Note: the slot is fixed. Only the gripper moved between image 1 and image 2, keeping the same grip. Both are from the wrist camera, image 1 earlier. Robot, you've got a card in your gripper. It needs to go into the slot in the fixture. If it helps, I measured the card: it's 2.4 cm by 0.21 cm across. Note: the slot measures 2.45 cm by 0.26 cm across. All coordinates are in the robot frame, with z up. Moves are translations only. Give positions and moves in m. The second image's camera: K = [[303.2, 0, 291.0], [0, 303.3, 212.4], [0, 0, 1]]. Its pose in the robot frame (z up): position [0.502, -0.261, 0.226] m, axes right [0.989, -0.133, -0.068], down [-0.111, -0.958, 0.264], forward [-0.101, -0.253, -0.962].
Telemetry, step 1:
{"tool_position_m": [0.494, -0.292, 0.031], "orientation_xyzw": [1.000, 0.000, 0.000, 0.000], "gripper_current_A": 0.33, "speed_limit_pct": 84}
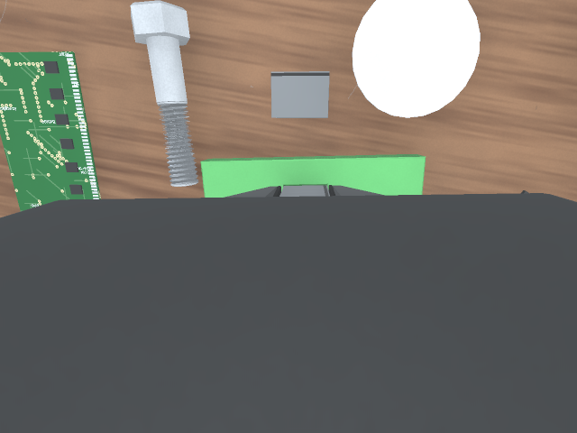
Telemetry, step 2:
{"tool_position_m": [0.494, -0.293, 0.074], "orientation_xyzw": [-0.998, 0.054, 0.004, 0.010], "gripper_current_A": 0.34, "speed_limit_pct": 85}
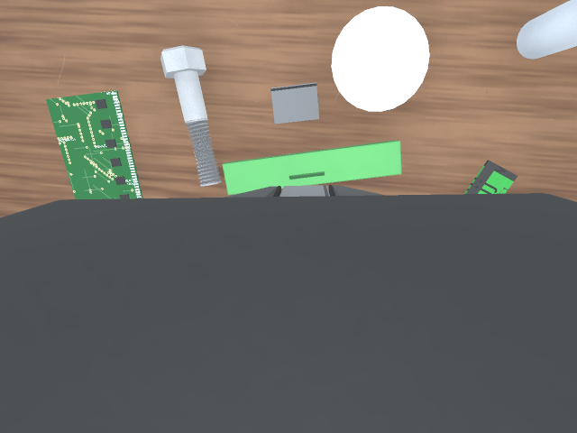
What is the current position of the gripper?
[0.494, -0.293, 0.074]
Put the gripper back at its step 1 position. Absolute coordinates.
[0.494, -0.292, 0.031]
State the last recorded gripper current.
0.34 A
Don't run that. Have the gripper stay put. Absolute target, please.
[0.494, -0.293, 0.074]
